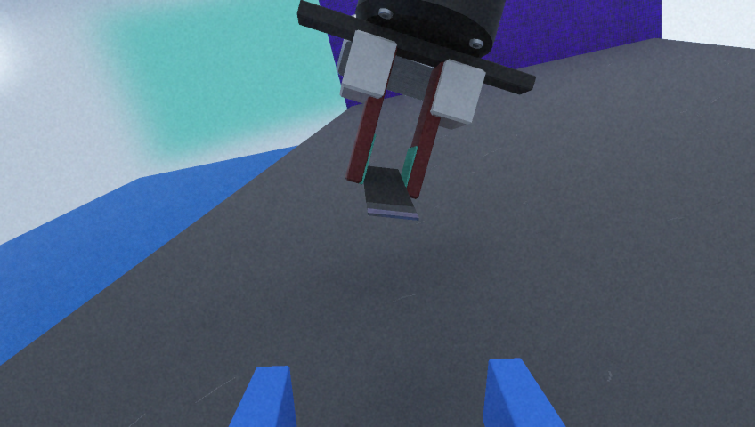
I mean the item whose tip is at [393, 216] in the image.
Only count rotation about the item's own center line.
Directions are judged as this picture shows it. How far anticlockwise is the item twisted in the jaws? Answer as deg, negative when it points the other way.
9

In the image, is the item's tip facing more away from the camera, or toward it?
Toward
